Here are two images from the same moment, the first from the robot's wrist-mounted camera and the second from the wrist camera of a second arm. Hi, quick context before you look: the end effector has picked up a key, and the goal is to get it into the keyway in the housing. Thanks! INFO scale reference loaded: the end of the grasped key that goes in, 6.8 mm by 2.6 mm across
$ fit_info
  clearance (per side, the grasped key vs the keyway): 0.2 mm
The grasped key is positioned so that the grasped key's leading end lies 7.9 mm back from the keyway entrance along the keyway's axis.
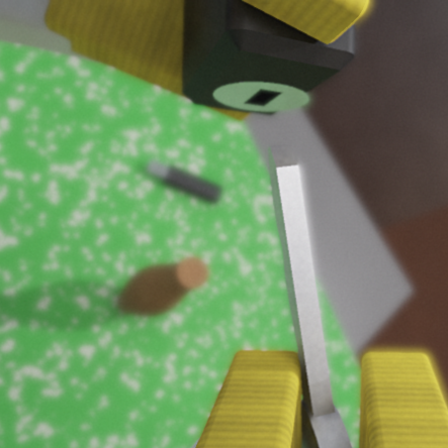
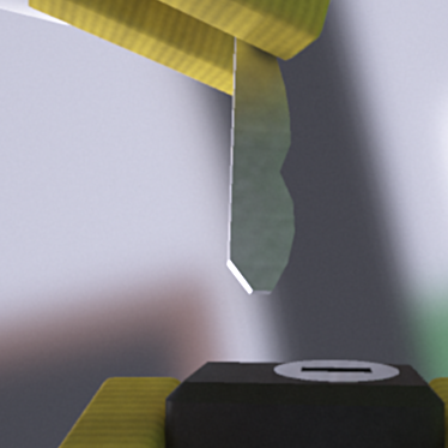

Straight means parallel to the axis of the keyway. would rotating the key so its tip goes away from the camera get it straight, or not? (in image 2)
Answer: yes

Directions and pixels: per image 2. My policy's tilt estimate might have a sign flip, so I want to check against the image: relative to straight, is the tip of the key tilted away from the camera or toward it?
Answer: The tip is tilted toward the camera.

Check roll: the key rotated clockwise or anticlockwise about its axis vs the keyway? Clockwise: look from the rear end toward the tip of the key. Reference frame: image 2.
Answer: Anticlockwise
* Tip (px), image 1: x=278, y=145
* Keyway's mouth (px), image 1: x=262, y=97
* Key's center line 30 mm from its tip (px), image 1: x=315, y=388
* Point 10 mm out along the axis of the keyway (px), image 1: x=261, y=172
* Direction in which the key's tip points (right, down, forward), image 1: [-0.14, -0.99, -0.06]
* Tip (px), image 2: x=260, y=292
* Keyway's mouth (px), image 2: x=336, y=370
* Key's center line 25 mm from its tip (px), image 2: x=265, y=67
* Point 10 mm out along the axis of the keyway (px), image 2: x=337, y=272
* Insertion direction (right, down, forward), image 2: [-0.01, 1.00, -0.02]
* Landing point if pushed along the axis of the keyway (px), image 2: x=259, y=369
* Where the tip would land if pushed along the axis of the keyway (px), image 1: x=280, y=79

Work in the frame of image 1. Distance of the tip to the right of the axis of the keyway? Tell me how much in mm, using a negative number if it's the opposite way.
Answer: +2.2

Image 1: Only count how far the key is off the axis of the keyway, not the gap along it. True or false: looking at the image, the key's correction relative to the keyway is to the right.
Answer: False

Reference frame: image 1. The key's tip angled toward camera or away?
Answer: toward

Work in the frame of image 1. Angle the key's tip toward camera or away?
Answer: away

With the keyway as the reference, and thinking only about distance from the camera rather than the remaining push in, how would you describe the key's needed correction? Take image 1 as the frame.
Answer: Further from the camera

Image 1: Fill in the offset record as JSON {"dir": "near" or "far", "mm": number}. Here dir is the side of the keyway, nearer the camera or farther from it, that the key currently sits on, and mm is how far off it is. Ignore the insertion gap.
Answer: {"dir": "near", "mm": 7.5}
